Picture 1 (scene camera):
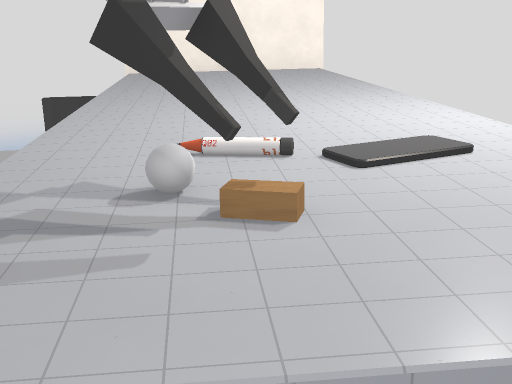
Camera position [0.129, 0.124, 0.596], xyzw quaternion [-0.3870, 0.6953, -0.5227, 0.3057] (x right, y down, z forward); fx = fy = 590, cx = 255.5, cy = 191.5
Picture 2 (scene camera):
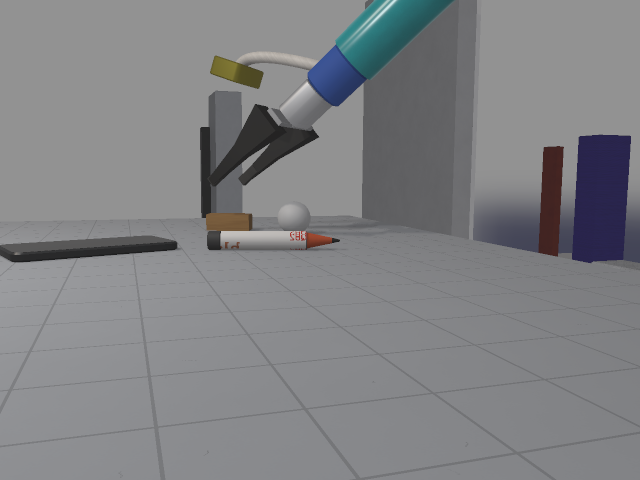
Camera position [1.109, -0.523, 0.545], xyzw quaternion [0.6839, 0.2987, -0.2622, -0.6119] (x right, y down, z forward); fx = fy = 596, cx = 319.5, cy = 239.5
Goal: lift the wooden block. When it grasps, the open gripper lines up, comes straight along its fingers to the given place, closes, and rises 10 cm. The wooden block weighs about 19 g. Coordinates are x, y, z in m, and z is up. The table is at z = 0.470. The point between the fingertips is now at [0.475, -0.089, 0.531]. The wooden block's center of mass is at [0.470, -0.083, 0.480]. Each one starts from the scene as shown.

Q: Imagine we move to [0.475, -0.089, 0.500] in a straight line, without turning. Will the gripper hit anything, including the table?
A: No.

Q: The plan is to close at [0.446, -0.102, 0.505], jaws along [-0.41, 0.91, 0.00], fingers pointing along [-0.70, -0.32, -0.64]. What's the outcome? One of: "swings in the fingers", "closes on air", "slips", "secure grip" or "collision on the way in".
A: closes on air

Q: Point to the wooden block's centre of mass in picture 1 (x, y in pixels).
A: [262, 199]

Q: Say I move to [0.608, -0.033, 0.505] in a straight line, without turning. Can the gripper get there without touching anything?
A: Yes.
